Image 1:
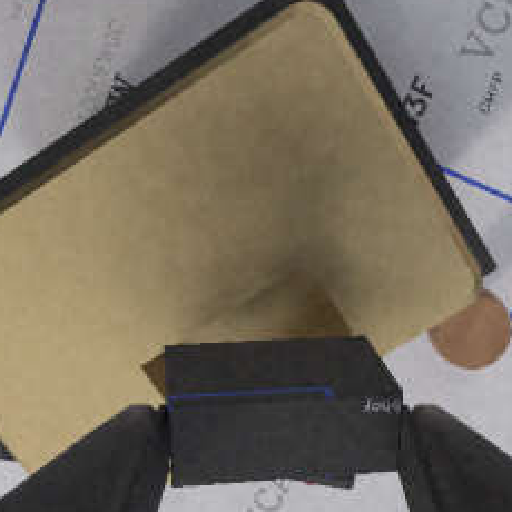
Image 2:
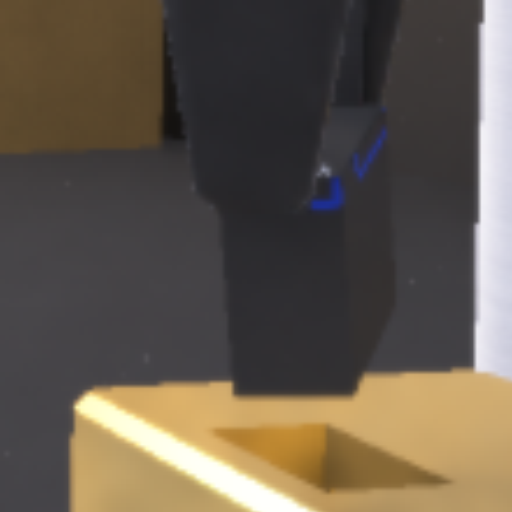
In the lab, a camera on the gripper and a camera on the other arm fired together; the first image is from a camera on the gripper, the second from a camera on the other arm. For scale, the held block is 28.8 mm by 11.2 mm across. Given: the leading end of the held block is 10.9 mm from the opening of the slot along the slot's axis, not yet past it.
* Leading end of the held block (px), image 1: [265, 375]
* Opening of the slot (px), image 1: [246, 350]
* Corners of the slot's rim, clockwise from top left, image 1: [139, 366], [307, 262], [353, 333], [187, 433]
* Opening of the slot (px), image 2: [325, 455]
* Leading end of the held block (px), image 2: [319, 350]
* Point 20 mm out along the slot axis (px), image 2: [331, 251]
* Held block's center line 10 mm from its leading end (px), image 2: [312, 249]
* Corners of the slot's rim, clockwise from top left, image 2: [204, 429], [325, 423], [457, 484], [326, 492]
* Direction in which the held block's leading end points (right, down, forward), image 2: [0.06, 0.96, 0.28]
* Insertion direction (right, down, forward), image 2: [-0.03, 0.99, 0.14]
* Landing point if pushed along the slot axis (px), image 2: [315, 462]
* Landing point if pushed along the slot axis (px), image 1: [267, 352]
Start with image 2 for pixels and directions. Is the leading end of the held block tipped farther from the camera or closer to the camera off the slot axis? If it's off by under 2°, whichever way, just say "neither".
Farther
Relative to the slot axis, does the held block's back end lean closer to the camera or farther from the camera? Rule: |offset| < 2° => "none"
Closer
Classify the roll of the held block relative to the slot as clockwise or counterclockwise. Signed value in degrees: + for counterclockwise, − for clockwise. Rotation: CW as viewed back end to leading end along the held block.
-32
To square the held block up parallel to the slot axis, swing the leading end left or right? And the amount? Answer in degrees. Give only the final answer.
Left, 5°
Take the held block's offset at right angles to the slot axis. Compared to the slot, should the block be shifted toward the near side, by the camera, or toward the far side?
Toward the far side, 3.2 mm.
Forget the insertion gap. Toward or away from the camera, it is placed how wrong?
Too much toward the camera
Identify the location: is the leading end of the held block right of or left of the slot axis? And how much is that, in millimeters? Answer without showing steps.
Left, 0.9 mm
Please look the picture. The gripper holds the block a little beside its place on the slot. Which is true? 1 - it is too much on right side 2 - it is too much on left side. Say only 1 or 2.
2
